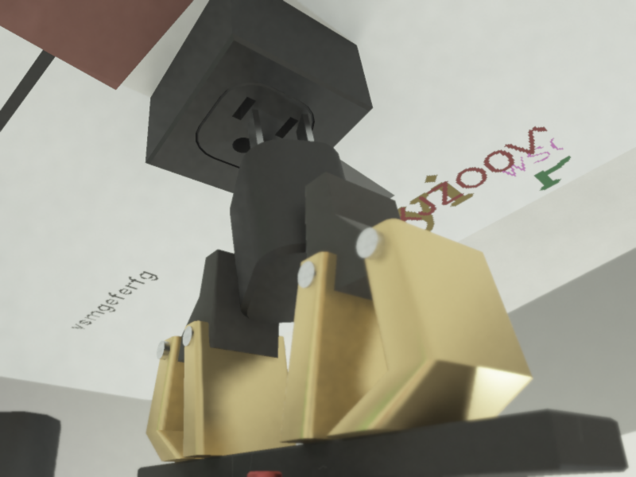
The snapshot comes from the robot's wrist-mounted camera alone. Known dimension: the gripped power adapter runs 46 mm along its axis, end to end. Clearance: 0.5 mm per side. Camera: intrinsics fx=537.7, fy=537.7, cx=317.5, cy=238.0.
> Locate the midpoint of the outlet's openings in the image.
[255, 131]
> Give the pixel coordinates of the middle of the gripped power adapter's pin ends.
[273, 134]
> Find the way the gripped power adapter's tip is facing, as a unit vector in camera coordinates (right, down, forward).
[-0.18, -0.83, 0.54]
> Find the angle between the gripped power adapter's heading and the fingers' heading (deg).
12°
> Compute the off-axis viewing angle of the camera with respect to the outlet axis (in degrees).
44°
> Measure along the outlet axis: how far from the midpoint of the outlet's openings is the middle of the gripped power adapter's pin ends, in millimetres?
1 mm
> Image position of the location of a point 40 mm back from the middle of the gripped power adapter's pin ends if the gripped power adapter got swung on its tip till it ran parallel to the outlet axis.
[286, 266]
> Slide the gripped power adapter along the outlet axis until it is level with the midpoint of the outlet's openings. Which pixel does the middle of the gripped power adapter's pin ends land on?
[272, 131]
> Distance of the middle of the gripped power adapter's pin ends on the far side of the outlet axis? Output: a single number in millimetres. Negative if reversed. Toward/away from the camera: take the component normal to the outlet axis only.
1
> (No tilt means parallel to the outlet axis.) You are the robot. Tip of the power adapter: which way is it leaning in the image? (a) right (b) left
b
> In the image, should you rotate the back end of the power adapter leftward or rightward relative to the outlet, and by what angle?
Leftward, 3°
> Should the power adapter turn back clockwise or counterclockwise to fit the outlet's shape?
clockwise
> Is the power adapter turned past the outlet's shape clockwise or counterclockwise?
counterclockwise
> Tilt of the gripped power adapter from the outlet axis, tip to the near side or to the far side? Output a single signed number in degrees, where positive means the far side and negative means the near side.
-1
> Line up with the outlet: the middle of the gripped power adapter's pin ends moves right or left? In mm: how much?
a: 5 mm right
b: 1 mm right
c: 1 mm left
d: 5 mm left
d
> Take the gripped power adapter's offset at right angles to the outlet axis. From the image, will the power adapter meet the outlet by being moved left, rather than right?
Yes
